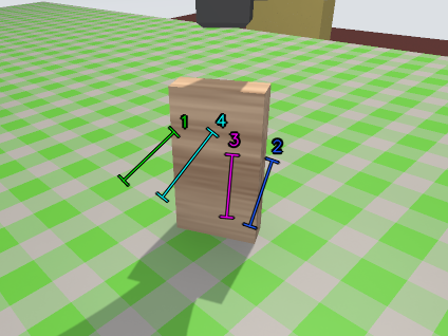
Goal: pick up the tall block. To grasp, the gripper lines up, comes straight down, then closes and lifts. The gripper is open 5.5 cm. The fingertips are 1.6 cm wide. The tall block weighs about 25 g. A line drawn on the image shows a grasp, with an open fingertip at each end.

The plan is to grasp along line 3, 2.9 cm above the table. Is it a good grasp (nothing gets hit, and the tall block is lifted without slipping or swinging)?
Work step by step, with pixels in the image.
Open fingertips: (226, 217) and (232, 154)
Way in: clear.
The fingers overlap it by 4.7 cm from their tips.
Width at the pads: 1.8 cm
Once gripped, the pads press on it head-on.
Weight: about 25 g
Center of mass: (218, 163), 0.5 cm horizontally from the middle of where it's gripped
The pads can hold that.
Answer: Yes
